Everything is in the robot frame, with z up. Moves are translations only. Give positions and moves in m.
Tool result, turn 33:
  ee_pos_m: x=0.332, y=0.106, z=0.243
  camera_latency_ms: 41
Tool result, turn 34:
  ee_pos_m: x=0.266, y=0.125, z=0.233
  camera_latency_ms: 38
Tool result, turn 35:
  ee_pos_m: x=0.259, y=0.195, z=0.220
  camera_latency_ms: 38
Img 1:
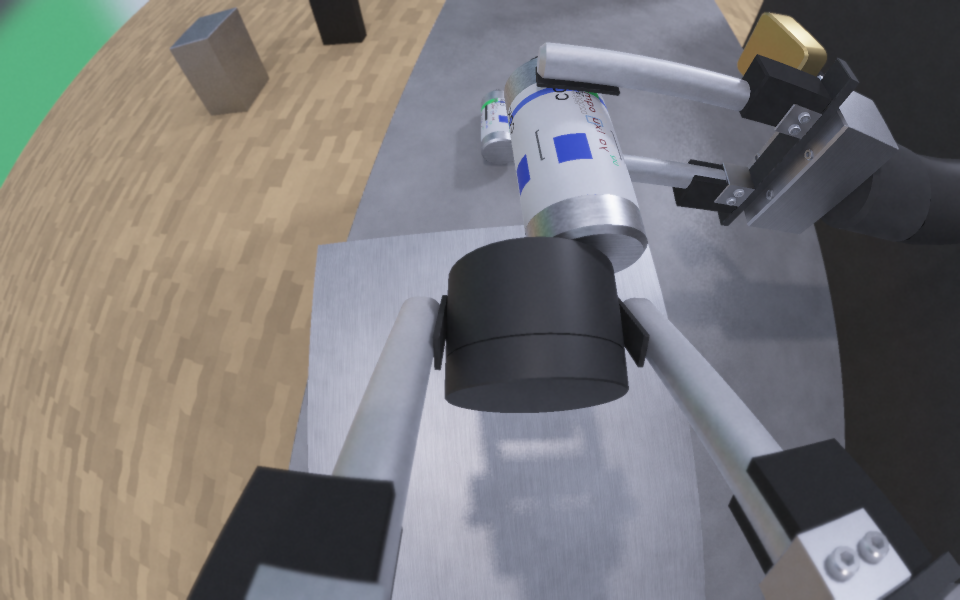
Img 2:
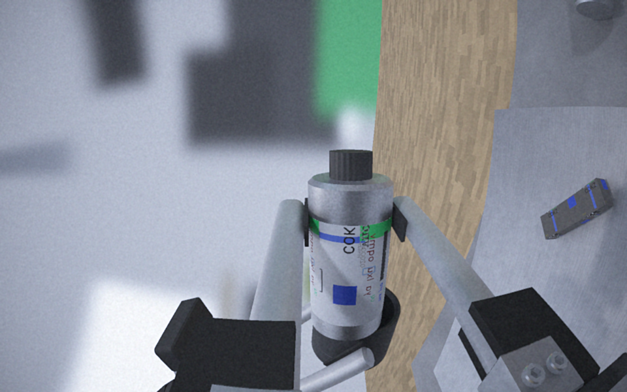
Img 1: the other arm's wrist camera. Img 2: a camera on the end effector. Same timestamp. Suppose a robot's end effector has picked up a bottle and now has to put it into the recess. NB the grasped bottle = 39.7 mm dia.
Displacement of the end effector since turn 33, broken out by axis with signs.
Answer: x=-0.073, y=0.089, z=-0.023
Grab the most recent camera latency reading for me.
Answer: 38 ms
